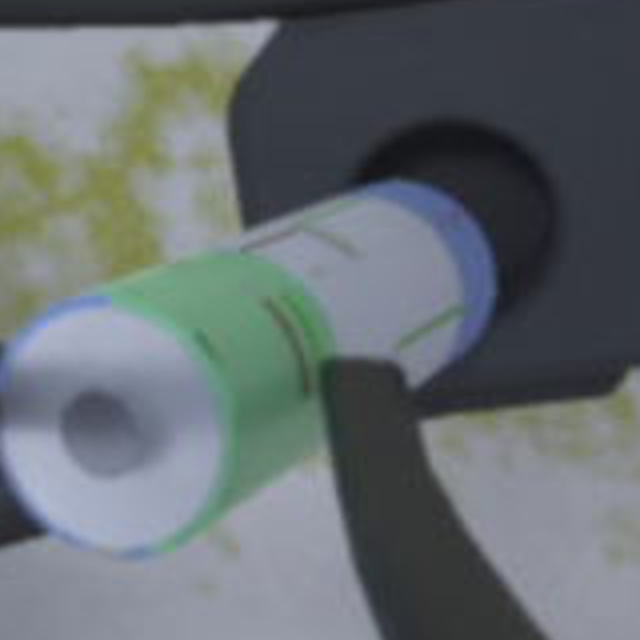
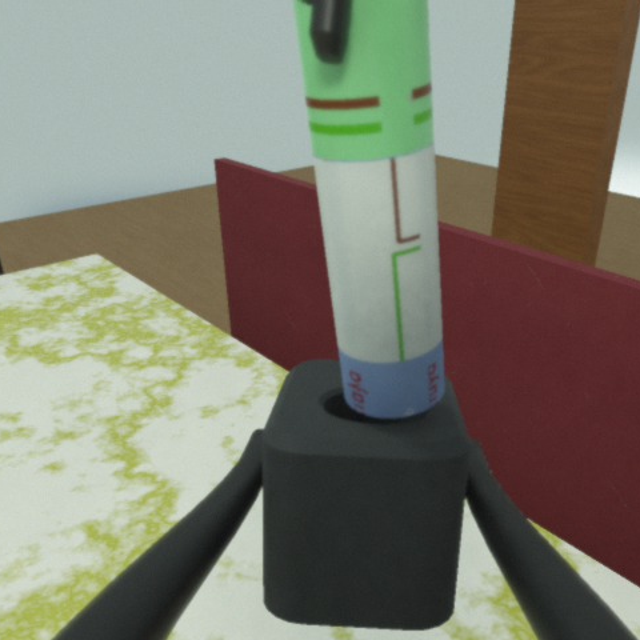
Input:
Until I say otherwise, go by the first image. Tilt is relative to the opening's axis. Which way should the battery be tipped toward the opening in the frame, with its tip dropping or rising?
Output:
rising

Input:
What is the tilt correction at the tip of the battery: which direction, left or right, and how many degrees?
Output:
Left, 14°

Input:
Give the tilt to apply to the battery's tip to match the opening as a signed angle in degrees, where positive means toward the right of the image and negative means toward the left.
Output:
-14°

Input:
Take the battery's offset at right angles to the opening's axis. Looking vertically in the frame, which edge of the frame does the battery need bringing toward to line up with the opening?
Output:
The top edge

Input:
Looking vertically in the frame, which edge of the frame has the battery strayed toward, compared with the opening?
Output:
The bottom edge

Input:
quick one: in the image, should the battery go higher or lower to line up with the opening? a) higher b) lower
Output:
a

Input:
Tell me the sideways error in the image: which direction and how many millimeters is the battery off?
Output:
Left, 4 mm

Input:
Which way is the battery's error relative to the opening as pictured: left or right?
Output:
Left

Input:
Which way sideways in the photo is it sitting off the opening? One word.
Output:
left
